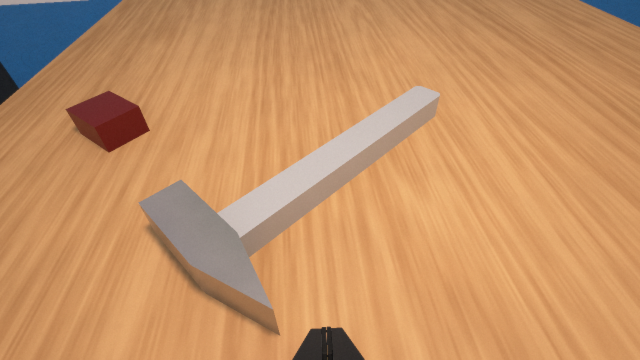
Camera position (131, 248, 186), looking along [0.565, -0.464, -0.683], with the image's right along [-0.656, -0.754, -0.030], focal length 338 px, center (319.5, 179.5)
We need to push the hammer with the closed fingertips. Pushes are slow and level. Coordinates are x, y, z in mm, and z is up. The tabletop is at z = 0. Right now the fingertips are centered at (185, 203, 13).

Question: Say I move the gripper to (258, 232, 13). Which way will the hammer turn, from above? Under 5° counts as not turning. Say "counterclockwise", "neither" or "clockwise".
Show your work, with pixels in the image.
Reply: The push goes from (326, 336) to (207, 275).
In the image, it goes mostly left.
The center of mass is at (225, 231).
The push's line passes below the center of mass.
Pushing left, below the center of mass, turns it clockwise.
Answer: clockwise

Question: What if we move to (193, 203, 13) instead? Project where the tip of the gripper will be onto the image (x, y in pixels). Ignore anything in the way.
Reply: (316, 325)
